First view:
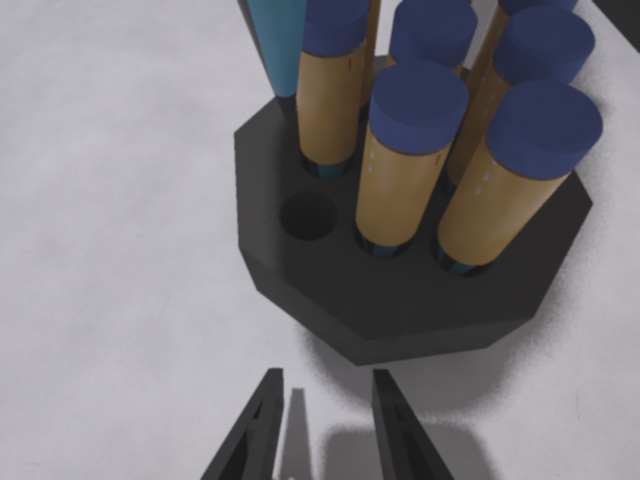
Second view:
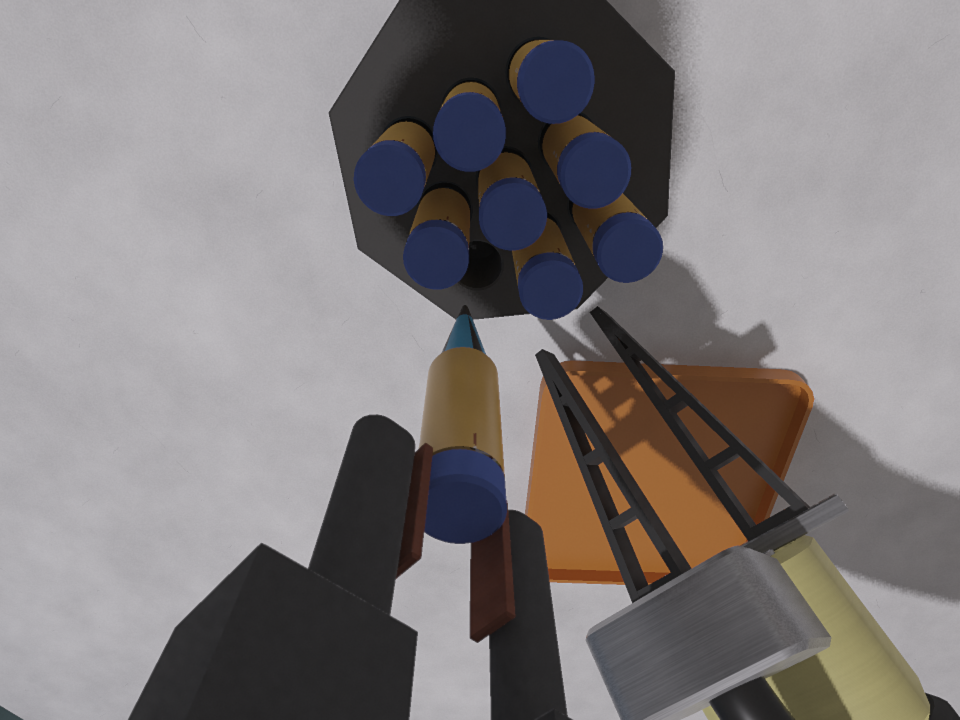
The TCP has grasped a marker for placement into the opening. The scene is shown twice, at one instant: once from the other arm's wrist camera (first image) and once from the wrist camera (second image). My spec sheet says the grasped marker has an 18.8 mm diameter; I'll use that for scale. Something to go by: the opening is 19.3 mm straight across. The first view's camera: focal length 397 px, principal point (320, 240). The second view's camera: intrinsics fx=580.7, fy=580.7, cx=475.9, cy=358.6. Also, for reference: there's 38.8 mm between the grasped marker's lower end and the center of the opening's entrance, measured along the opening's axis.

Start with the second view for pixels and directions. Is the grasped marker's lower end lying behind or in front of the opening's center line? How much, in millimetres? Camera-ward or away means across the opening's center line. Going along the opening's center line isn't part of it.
0.7 mm behind

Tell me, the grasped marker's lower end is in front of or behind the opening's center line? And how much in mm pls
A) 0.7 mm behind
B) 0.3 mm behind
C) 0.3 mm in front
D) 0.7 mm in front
A

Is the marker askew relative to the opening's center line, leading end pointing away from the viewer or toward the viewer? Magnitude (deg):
2° toward

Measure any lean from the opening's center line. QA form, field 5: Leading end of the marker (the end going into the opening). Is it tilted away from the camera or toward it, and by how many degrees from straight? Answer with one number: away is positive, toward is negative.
-2°

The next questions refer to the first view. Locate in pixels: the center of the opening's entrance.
(309, 213)

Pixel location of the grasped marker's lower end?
(289, 122)

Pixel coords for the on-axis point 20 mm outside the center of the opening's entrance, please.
(306, 176)

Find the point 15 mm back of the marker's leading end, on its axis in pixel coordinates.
(282, 71)

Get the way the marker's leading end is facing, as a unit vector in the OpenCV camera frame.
[0.03, 0.45, 0.89]

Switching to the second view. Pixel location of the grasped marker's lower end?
(465, 307)

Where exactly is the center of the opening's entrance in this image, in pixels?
(477, 265)

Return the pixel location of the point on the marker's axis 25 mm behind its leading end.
(464, 344)

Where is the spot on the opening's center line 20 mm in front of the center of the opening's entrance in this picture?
(477, 284)

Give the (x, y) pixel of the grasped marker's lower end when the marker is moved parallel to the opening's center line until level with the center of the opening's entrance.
(466, 267)

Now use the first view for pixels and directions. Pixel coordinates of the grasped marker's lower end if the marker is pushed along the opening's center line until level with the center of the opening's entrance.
(299, 207)
